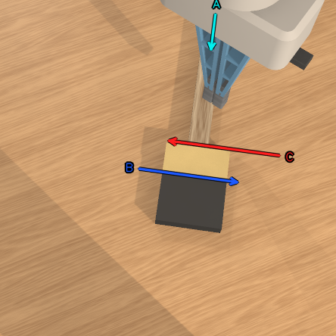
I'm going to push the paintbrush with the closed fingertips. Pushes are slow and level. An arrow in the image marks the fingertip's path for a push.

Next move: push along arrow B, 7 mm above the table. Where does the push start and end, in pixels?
From (139, 168) to (236, 182)

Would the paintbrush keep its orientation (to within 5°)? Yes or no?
No
